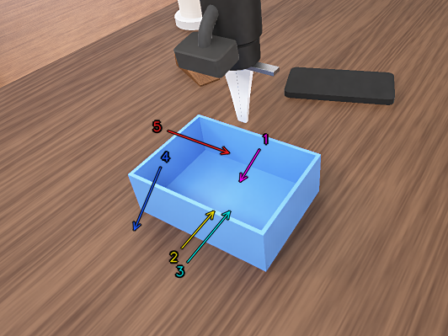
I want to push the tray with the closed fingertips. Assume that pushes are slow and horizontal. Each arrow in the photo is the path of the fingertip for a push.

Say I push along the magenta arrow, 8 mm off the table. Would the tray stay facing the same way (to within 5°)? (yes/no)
yes
